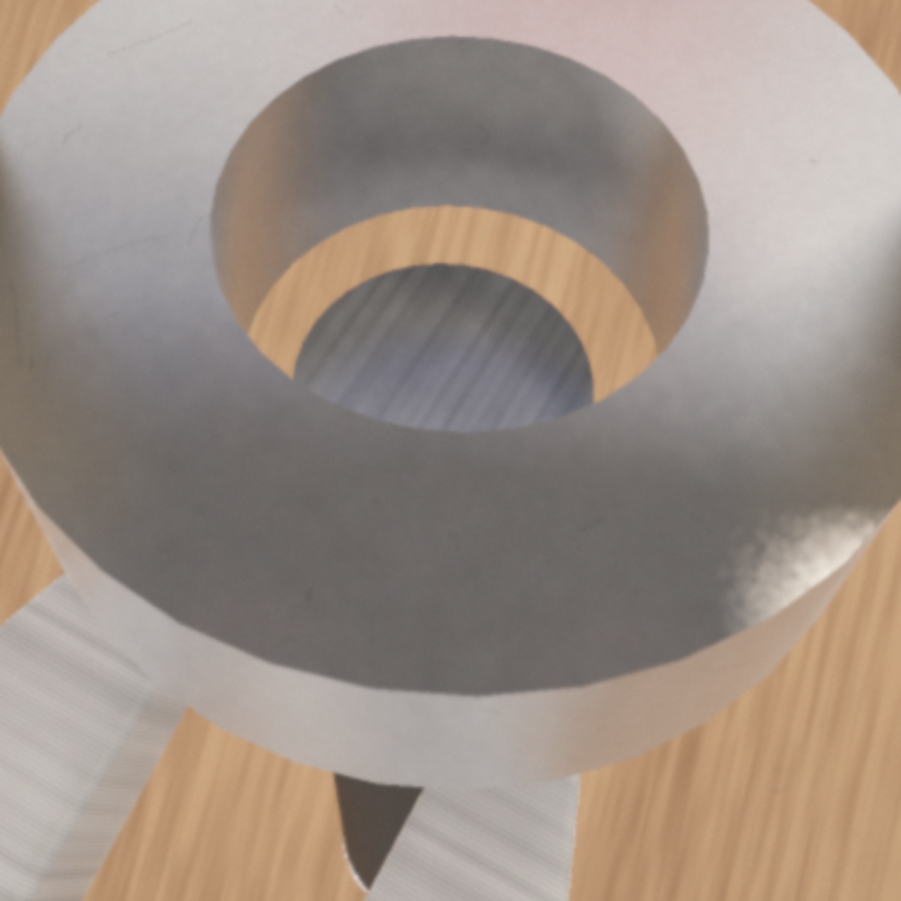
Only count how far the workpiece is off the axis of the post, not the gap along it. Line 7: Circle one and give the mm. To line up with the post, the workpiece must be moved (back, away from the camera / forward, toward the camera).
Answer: Forward, toward the camera, 0.9 mm

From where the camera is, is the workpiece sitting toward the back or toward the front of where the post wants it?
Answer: back

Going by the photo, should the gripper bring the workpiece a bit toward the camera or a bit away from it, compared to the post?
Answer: A bit toward the camera, 0.9 mm.
